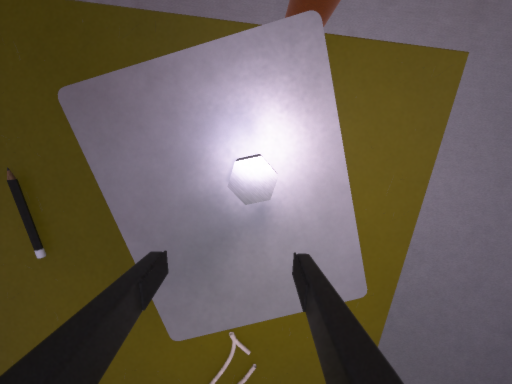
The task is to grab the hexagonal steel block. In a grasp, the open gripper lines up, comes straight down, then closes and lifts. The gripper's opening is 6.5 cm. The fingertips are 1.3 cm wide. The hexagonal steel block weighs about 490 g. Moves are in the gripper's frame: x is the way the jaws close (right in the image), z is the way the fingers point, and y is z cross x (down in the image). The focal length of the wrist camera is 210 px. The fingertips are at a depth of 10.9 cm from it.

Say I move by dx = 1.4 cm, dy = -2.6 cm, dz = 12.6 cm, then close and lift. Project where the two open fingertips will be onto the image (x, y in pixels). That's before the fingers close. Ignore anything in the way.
(224, 174) and (285, 175)

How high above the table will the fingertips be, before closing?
1.9 cm

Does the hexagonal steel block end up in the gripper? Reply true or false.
true
